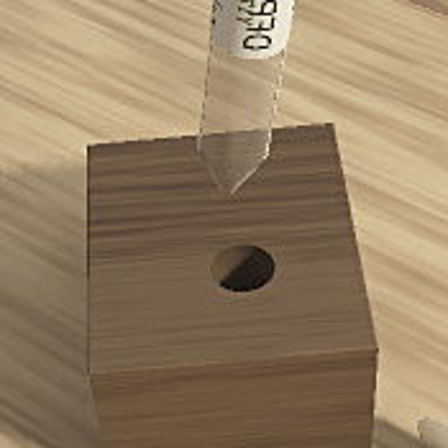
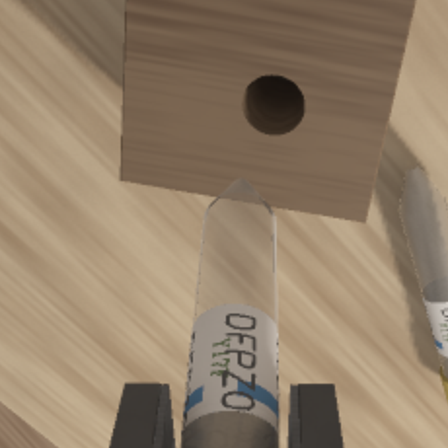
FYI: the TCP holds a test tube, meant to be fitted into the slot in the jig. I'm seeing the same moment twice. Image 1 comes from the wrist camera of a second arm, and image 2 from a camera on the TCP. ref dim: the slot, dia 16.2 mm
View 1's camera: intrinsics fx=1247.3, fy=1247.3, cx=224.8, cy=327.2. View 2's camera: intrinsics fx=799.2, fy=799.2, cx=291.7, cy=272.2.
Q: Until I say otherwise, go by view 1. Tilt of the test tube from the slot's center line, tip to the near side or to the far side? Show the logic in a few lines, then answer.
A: If it were straight, the test tube would be seen about 47° from end-on
It's seen about 40° from end-on
Its back end leans 47 - 40 = 7° to the near side, so its tip points to the far side
Answer: far side

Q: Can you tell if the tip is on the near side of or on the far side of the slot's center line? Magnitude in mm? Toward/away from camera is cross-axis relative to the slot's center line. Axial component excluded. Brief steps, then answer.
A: View 1: tip at x=227, y=187, slot at x=242, y=267
View 2: tip at x=241, y=185, slot at x=273, y=105
Let g be the gap along the axis, d the offset away from view 1's camera, and s the offset to the right in view 1
s ≈ -2.4 mm
In view 1 it looks 18.3 mm out along the axis: 0.68 g + 0.73 d = 18.3
In view 2 it looks 18.8 mm out along the axis: 0.37 g - 0.92 d - 0.1 s = 18.8
Solving: g = 33.9 mm, d = -6.5 mm
Answer: near side, 6.5 mm

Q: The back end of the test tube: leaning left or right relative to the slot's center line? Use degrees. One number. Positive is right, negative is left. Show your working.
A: Tip at x=227, y=187
50 mm back along its center line: x=251, y=19
If it were straight, that would be at x=214, y=0
The difference has a component of 35.1 px right
At about 5.16 px/mm, that's 35.1 / 5.16 = 6.8 mm
Its back end leans asin(6.8 / 50) = 8° that way, so its tip points left
Answer: 8
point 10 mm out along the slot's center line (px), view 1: x=241, y=239
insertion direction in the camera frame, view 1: [0.05, 0.64, 0.76]
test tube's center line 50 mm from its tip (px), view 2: x=234, y=346
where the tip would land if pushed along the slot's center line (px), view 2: x=260, y=127
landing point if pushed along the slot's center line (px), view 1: x=234, y=288
